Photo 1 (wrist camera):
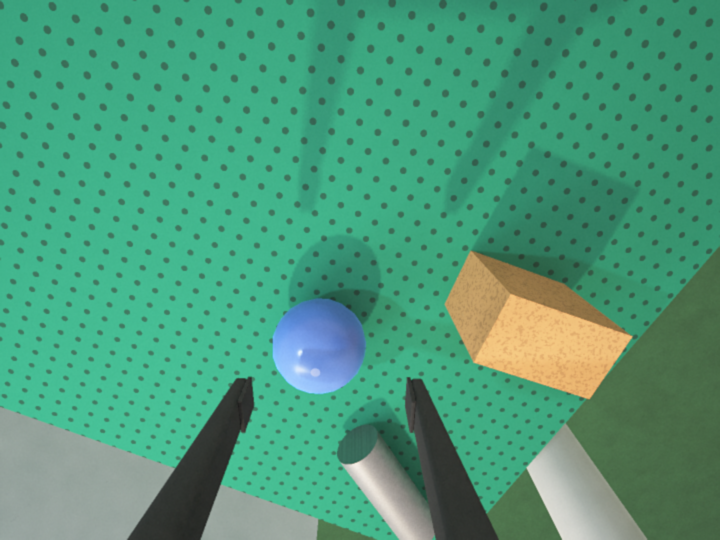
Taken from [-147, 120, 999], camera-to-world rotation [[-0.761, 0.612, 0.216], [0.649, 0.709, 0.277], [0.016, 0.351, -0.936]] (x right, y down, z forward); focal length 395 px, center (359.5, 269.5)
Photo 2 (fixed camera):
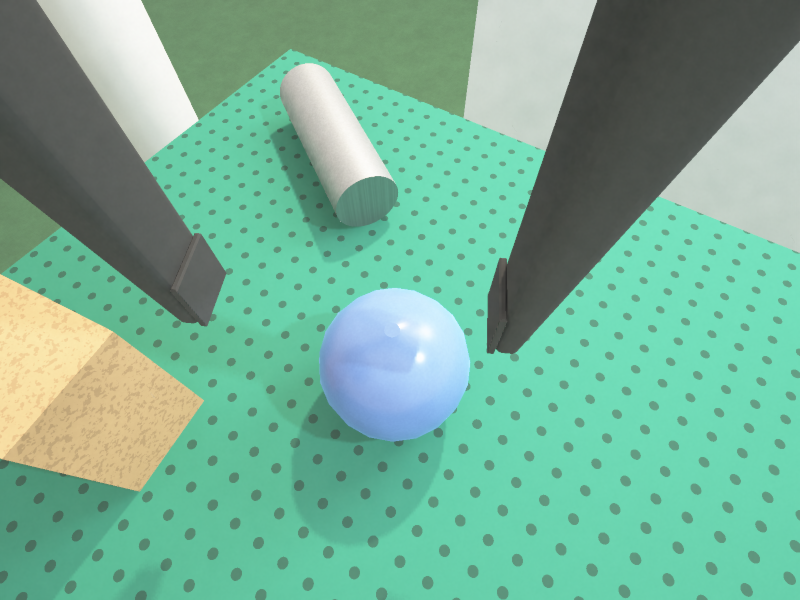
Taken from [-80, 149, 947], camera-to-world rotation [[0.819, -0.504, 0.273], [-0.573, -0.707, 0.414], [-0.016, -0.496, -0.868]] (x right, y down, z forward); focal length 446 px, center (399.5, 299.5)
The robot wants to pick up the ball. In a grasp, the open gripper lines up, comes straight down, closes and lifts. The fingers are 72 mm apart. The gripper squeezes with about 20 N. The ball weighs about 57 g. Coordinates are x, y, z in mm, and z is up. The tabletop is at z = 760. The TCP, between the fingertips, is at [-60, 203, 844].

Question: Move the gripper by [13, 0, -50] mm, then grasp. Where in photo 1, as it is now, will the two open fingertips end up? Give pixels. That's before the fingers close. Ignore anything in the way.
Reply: [258, 348] and [378, 349]

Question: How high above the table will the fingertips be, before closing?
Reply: 33 mm

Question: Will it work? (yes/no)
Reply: yes

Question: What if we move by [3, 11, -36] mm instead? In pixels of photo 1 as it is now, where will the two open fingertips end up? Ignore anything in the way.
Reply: [278, 365] and [405, 366]

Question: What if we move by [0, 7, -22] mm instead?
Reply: [273, 373] and [409, 373]

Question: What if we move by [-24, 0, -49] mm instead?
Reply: [303, 313] and [428, 314]

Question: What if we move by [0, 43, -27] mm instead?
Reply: [319, 408] and [446, 408]
